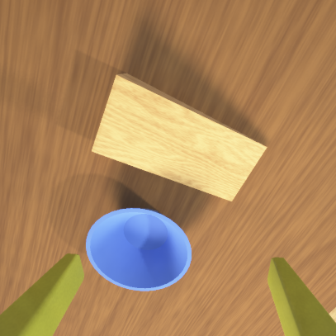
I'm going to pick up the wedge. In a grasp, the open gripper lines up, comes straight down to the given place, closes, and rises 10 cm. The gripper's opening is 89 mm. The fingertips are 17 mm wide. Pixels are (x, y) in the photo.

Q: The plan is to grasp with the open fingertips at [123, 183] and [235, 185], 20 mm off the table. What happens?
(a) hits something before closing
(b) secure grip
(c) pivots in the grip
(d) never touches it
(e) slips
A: d
